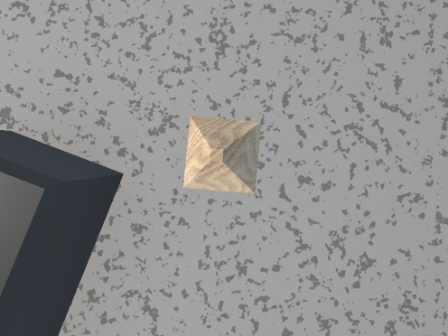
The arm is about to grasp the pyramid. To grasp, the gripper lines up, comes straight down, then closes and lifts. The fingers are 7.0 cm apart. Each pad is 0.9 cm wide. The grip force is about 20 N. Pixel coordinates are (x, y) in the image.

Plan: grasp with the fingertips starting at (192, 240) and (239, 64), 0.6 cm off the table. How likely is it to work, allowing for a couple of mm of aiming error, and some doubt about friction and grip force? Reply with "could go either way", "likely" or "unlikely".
unlikely
